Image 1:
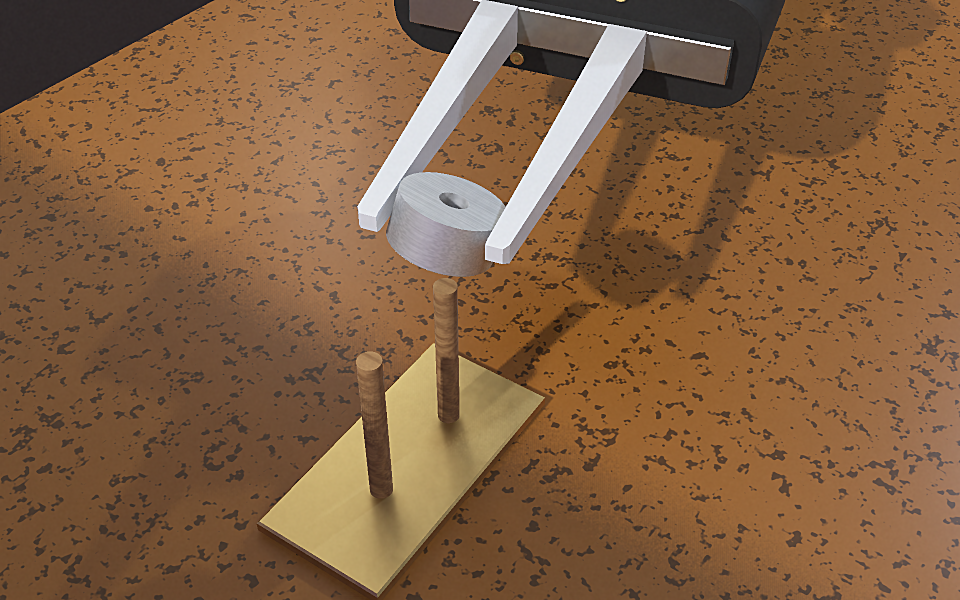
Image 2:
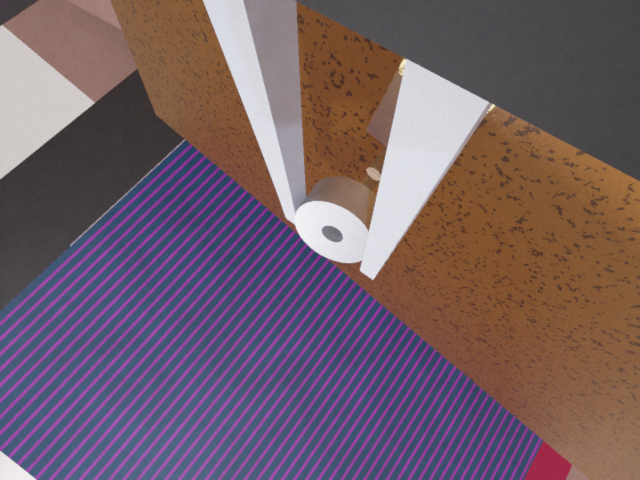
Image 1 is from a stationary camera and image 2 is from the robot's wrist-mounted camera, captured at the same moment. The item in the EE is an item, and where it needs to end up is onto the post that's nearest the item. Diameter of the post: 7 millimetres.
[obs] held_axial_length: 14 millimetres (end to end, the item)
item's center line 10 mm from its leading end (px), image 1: (449, 215)
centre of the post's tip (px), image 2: (374, 174)

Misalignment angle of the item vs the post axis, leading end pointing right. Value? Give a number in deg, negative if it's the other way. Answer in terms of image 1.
-17

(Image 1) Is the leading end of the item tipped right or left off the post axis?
left

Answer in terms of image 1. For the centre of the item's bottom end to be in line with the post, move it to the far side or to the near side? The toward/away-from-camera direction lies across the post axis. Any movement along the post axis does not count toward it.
far side
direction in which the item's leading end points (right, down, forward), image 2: [0.42, -0.69, 0.59]

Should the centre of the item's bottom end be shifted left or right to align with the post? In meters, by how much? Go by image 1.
right, 0.0012 m
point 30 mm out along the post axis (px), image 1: (442, 204)

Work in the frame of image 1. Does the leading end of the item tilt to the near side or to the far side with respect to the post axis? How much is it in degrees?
near side, 11°

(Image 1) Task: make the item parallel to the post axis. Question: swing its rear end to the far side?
no
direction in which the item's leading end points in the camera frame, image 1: [-0.29, 0.82, 0.50]
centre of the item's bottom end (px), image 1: (439, 246)
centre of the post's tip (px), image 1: (445, 286)
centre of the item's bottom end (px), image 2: (347, 208)
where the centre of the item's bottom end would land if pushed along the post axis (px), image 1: (441, 292)
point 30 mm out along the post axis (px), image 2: (327, 229)
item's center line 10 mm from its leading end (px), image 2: (337, 225)
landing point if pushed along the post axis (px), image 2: (372, 177)
